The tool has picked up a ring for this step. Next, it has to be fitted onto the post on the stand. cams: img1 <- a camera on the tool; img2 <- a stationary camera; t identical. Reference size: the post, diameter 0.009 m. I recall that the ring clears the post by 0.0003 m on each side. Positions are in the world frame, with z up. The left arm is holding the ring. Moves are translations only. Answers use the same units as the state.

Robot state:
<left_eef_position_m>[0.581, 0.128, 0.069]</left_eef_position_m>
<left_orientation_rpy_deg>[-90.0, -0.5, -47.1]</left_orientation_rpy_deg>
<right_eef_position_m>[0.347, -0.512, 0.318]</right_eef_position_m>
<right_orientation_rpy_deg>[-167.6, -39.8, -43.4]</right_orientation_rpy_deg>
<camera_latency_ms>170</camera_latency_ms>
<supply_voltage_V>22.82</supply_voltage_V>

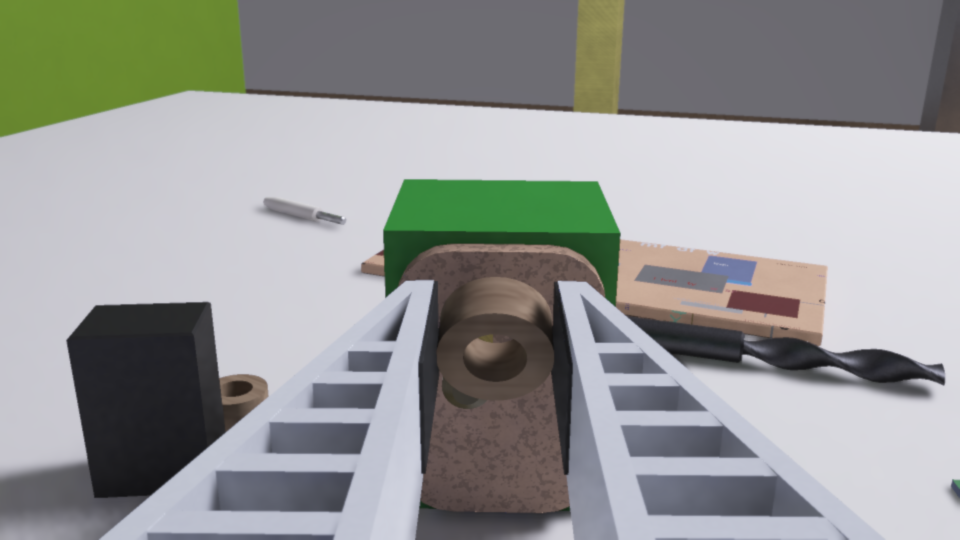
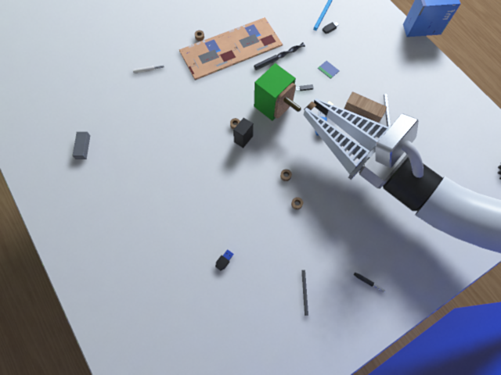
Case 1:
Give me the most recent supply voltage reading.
22.82 V
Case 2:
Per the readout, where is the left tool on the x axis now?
0.581
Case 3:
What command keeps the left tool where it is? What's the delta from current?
[0.000, 0.000, 0.000]
